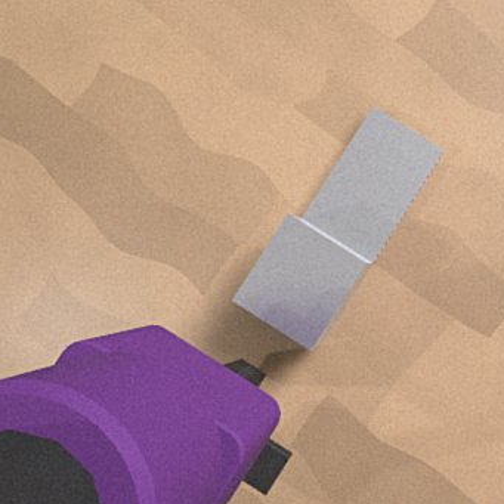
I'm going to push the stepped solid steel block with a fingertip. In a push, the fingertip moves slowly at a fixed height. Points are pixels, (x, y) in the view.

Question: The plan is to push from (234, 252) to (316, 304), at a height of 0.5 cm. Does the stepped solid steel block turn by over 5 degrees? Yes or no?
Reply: Yes
